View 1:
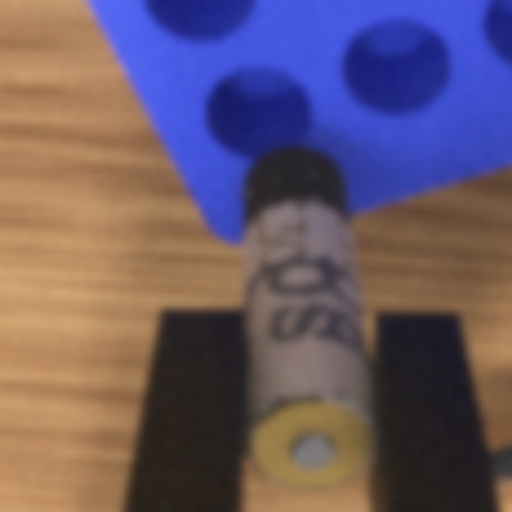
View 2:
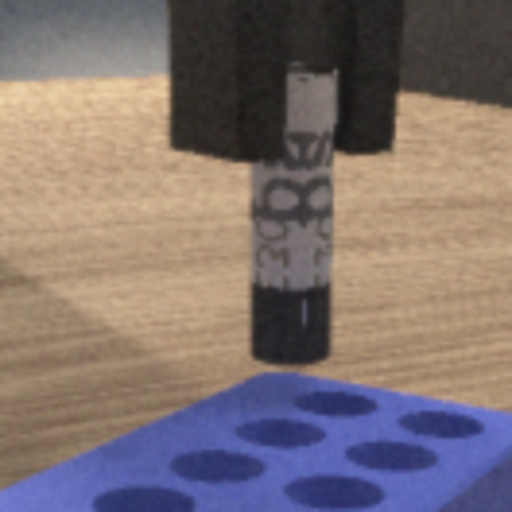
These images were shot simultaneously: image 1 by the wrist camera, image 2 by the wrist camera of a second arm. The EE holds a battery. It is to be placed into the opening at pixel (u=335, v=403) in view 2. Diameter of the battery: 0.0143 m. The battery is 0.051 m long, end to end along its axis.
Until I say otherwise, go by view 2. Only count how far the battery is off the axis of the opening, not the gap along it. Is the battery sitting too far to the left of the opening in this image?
Yes
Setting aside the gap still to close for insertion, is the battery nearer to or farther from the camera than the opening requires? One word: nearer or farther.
farther
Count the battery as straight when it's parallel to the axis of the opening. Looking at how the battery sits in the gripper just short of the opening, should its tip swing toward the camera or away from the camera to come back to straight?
Its tip should swing 2° toward the camera.
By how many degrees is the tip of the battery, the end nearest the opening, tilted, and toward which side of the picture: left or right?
2° to the right
